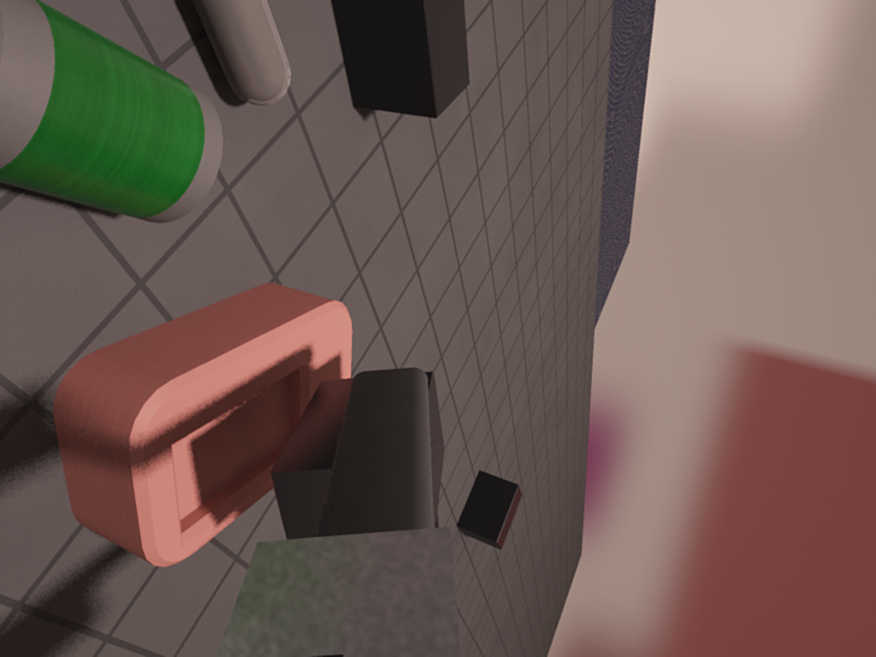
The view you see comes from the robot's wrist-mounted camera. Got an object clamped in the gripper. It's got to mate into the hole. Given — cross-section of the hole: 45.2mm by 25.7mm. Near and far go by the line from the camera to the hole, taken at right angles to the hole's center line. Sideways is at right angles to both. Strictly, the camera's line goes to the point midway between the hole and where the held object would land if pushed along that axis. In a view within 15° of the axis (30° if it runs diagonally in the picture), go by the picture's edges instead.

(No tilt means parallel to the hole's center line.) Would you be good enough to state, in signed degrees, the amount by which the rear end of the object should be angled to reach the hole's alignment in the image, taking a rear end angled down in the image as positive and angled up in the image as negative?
+25°

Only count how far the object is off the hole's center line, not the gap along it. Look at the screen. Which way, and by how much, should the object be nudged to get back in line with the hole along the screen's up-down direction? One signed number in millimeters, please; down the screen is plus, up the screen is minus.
+1.6 mm

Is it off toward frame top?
Yes

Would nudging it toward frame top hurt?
Yes

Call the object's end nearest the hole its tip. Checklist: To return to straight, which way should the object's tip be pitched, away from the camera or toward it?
The tip should be pitched 8° away from the camera.

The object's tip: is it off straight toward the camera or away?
Toward, by 8°.
